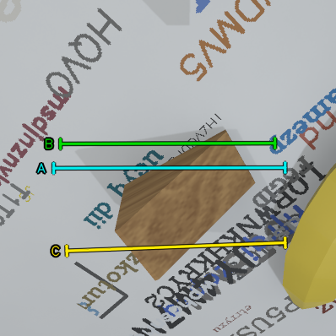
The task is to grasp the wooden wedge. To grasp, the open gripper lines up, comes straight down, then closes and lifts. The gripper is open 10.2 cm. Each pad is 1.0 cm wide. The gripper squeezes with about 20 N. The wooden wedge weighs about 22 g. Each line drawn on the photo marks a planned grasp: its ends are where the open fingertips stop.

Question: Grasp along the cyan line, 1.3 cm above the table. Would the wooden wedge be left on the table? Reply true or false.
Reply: true
